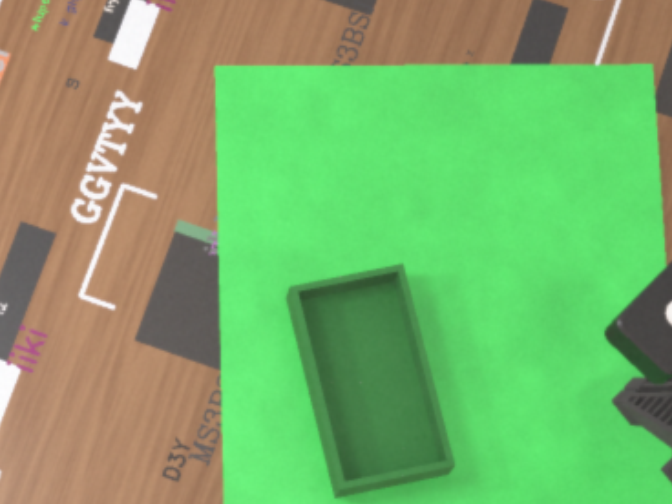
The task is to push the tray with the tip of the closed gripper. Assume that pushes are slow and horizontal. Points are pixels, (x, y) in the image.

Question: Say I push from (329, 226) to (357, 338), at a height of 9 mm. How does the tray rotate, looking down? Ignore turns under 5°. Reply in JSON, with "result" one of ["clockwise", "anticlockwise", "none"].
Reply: {"result": "none"}
